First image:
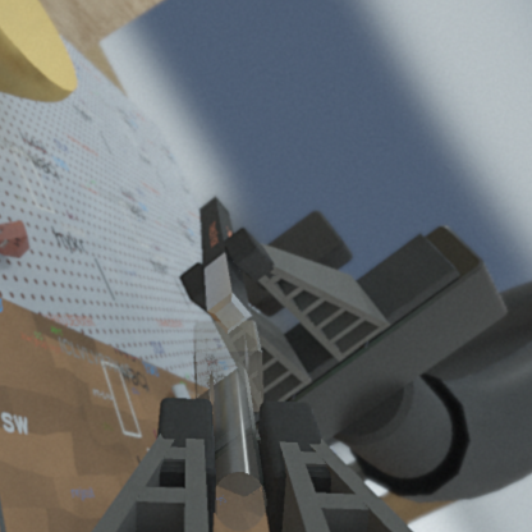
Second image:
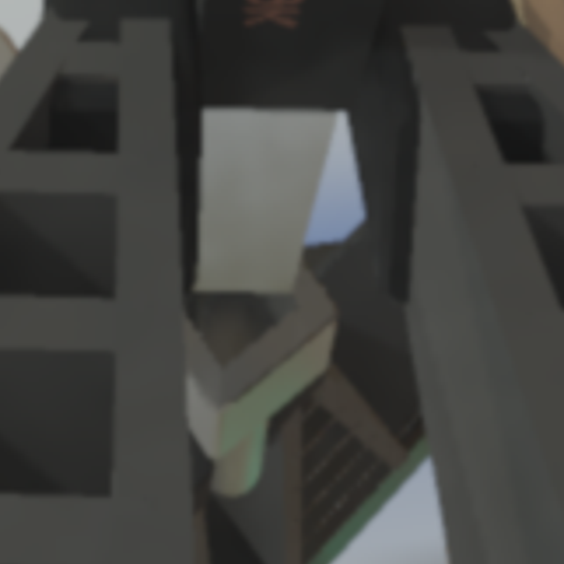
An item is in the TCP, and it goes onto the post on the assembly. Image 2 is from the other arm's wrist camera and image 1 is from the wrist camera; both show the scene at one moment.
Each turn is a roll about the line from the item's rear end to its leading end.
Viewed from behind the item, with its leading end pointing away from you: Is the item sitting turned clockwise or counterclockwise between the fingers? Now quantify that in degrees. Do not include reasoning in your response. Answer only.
counterclockwise, 5.1°
